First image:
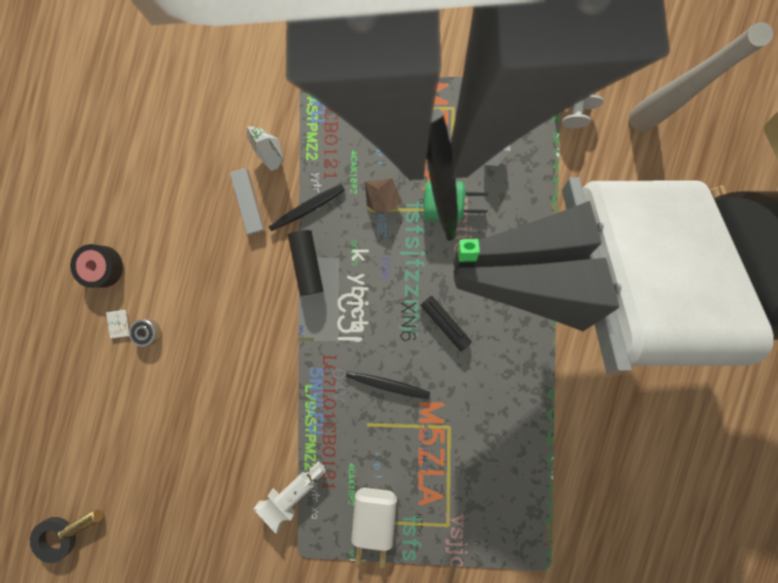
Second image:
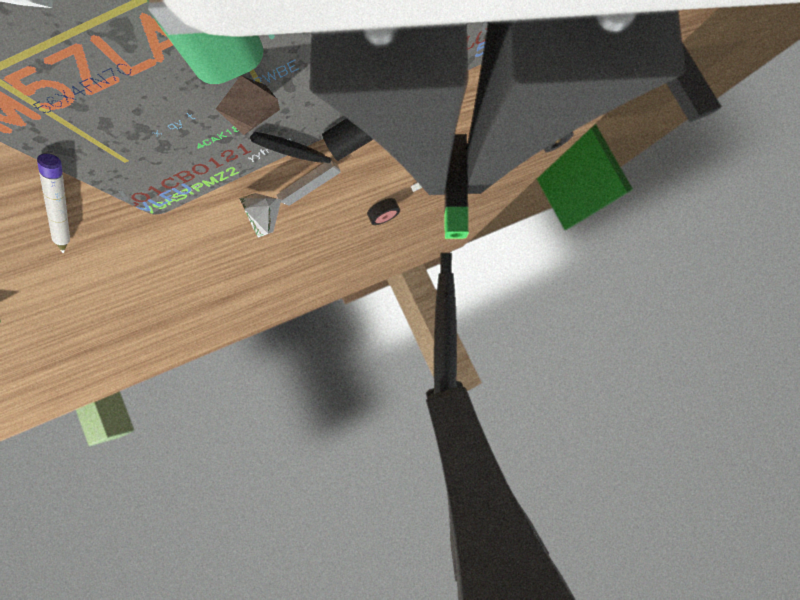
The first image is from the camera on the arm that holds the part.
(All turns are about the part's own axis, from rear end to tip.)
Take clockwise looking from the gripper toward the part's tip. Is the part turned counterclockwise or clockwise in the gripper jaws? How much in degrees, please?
counterclockwise, 28°
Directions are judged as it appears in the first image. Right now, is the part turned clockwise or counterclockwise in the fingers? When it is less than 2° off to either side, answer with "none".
counterclockwise
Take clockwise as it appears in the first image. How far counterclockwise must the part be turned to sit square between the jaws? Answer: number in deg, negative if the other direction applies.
-28
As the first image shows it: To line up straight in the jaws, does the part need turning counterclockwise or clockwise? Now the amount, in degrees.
clockwise, 28°
